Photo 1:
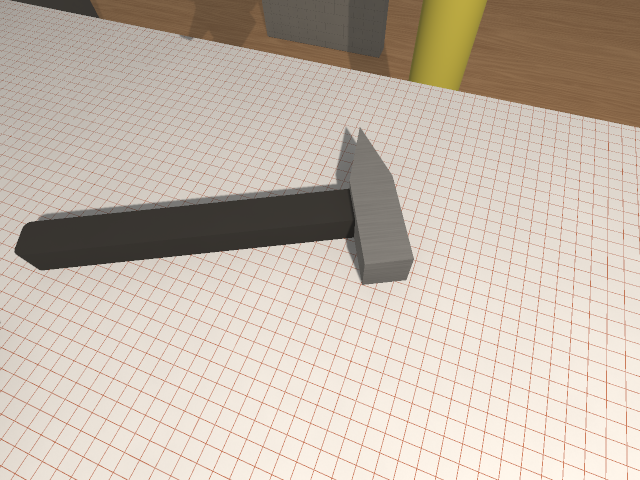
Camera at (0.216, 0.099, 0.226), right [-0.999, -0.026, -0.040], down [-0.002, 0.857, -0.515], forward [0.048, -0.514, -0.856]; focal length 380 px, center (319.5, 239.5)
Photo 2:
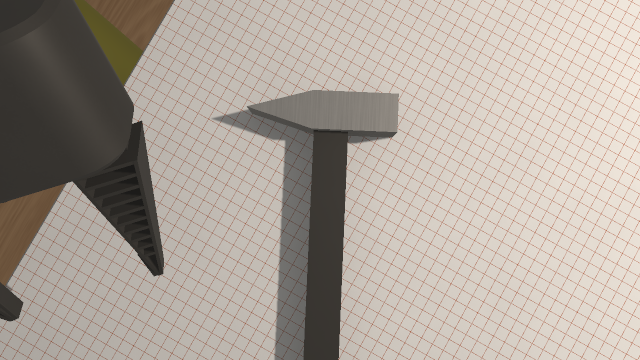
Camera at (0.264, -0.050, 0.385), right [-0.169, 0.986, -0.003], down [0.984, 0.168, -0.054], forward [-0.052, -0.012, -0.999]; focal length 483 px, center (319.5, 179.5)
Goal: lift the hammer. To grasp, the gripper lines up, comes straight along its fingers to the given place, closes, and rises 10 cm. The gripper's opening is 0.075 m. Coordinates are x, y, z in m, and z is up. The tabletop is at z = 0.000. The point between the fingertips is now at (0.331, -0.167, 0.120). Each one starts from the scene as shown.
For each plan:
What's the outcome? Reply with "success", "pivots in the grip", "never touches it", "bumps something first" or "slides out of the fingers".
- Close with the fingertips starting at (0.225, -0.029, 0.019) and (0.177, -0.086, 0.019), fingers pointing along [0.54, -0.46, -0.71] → slides out of the fingers
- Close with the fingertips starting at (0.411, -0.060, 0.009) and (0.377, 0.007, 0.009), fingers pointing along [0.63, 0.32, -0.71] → pivots in the grip
